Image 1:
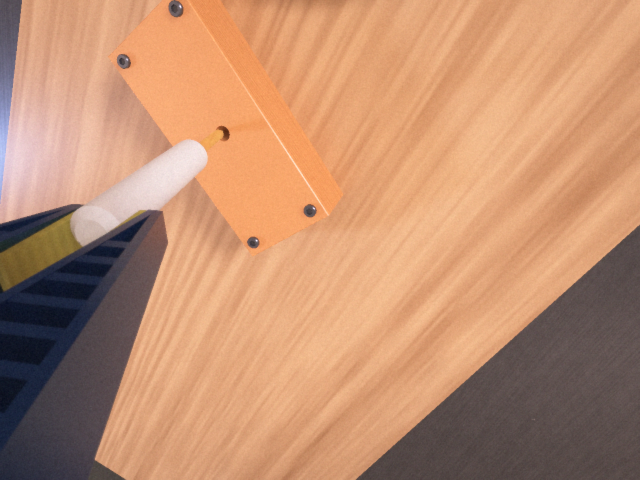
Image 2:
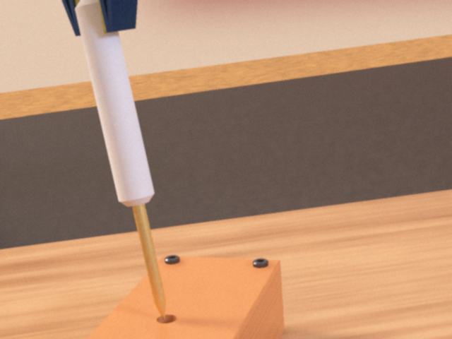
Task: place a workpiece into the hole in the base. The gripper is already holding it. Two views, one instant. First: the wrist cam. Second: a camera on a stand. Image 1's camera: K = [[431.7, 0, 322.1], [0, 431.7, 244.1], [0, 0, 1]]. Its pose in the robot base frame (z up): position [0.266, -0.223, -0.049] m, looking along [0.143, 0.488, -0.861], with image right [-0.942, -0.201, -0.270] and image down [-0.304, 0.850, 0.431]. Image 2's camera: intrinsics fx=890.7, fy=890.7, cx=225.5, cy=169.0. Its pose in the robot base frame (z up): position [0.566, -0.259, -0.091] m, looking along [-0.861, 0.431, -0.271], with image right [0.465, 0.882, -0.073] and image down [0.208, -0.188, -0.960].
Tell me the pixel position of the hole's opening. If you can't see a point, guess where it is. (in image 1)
[222, 133]

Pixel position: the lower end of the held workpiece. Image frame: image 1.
[222, 131]

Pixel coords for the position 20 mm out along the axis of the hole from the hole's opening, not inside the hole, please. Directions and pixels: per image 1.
[196, 145]

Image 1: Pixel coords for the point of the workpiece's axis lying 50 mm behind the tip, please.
[176, 168]

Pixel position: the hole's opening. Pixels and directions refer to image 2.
[166, 318]

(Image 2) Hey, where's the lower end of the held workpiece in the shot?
[164, 319]

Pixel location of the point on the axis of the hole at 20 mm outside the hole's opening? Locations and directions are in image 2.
[160, 255]

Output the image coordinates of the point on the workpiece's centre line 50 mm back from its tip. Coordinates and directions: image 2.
[126, 154]

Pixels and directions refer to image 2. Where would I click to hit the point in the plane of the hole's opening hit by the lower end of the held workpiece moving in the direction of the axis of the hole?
[164, 319]

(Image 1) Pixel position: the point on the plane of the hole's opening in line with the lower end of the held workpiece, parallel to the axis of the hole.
[222, 131]

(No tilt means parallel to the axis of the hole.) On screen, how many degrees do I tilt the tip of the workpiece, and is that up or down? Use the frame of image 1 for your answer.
4.8°, down

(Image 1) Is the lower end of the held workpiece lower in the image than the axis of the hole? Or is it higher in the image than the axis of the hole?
Higher

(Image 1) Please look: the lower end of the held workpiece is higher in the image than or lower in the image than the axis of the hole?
Higher

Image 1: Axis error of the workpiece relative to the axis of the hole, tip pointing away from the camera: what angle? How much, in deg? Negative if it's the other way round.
11.3

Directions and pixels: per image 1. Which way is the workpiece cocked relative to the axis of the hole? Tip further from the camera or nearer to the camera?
Further

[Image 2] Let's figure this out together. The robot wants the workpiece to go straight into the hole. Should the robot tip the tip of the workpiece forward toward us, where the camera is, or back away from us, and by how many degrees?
Back away from us, 10.2 degrees.

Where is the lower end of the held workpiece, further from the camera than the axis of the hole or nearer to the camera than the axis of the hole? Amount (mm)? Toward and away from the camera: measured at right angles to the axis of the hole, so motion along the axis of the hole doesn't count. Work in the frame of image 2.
Nearer, 0.4 mm

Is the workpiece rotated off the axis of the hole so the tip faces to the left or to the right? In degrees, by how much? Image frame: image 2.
Right, 6.8°

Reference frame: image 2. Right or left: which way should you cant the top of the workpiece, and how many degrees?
Right, 6.8 degrees
